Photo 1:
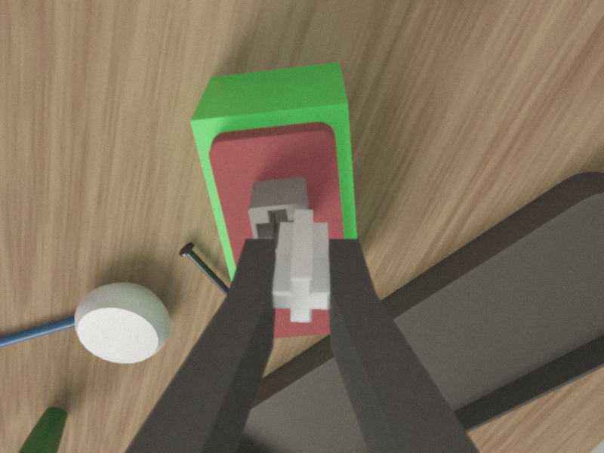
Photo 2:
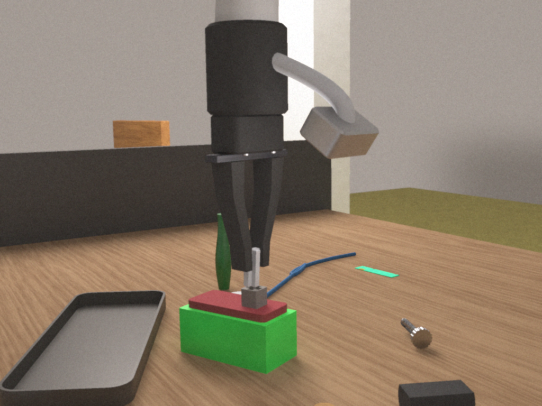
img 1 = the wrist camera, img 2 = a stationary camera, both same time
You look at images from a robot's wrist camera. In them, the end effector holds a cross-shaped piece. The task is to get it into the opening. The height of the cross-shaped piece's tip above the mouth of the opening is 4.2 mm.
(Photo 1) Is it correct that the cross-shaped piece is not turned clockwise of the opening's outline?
No
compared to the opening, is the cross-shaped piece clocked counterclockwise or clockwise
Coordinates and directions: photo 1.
clockwise
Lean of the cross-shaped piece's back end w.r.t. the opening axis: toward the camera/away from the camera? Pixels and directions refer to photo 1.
toward
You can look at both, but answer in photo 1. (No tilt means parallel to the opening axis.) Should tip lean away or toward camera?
toward
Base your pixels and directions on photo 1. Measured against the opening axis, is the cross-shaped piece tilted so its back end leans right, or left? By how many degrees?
left, 1.5°
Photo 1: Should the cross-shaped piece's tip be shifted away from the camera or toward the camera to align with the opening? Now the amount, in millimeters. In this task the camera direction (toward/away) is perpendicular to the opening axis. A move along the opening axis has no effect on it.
away, 3 mm
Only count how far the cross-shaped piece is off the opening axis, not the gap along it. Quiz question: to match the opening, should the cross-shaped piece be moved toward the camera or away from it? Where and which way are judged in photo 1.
Away from it
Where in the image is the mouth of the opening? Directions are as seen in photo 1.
[280, 229]
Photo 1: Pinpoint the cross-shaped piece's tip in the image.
[303, 228]
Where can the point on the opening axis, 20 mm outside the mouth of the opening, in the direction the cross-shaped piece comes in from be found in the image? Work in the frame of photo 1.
[277, 272]
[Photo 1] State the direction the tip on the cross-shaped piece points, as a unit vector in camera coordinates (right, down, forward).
[0.02, -0.53, 0.85]
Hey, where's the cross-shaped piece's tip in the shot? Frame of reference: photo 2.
[251, 285]
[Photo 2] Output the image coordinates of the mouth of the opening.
[254, 287]
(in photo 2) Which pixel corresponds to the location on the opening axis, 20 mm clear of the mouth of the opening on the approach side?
[253, 265]
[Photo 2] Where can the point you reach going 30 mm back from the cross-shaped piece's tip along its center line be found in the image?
[252, 251]
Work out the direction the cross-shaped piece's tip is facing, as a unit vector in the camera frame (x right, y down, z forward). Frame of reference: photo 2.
[-0.03, 0.99, 0.15]
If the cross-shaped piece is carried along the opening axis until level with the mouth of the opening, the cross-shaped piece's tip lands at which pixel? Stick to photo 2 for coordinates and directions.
[251, 290]
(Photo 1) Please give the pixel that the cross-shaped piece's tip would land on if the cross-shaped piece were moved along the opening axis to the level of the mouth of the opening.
[303, 220]
